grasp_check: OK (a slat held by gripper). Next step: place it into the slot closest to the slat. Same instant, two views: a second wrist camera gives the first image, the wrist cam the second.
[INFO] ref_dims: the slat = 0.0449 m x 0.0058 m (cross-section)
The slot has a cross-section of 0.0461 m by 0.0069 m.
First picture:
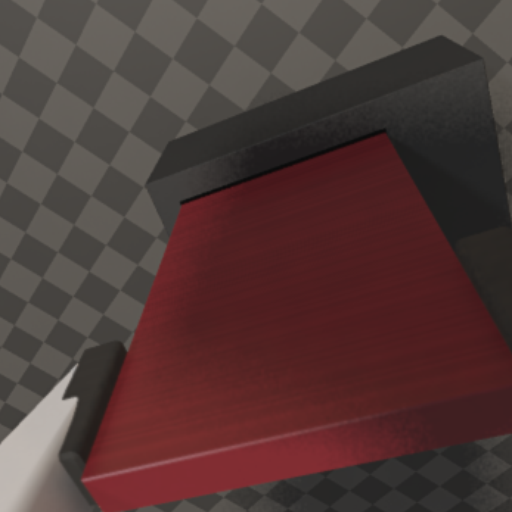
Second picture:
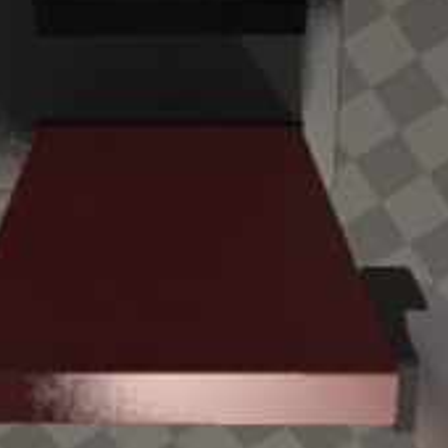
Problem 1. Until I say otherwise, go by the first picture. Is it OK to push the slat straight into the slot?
Yes. It's lined up and straight, so push it straight in.
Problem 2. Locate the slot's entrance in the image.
(282, 181)
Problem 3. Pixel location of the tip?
(282, 182)
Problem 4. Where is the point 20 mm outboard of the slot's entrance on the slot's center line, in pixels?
(282, 216)
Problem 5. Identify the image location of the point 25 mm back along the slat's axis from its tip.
(283, 229)
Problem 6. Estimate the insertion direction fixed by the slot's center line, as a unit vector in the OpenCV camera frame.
[0.12, -0.52, 0.85]
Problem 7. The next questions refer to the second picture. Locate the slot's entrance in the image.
(170, 139)
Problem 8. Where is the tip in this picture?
(169, 141)
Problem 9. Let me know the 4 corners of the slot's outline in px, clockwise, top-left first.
(36, 120), (304, 119), (303, 157), (38, 158)
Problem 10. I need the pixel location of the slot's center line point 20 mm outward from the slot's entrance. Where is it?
(170, 178)
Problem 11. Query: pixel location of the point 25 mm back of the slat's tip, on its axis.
(169, 193)
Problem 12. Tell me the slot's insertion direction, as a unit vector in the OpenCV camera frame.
[0.01, -0.25, 0.97]
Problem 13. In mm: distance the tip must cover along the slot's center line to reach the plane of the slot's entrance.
1.4 mm
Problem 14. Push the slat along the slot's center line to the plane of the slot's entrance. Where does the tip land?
(169, 139)
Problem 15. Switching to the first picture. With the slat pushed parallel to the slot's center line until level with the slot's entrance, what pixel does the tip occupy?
(282, 180)
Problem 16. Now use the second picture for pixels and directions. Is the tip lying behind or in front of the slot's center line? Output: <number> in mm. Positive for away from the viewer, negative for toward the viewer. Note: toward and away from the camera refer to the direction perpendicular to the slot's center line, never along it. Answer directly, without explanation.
0.0
